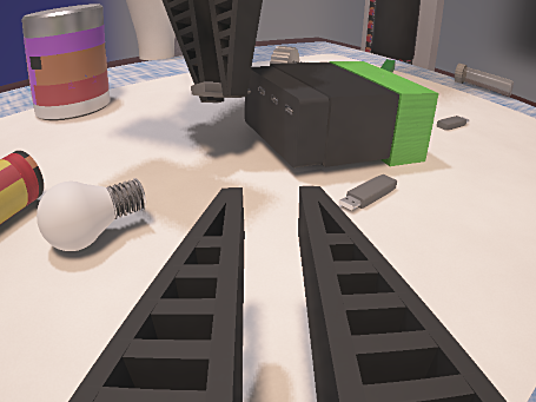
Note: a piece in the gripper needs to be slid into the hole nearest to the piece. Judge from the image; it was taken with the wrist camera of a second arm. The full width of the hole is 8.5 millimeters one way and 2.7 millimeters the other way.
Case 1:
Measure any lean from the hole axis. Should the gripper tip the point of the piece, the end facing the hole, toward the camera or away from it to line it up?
Toward the camera
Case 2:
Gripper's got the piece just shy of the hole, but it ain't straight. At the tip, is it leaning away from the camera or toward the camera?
Away
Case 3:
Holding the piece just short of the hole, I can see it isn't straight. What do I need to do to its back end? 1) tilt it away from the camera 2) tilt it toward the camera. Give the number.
1
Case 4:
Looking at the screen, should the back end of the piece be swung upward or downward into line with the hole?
downward
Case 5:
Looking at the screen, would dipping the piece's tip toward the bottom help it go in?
No
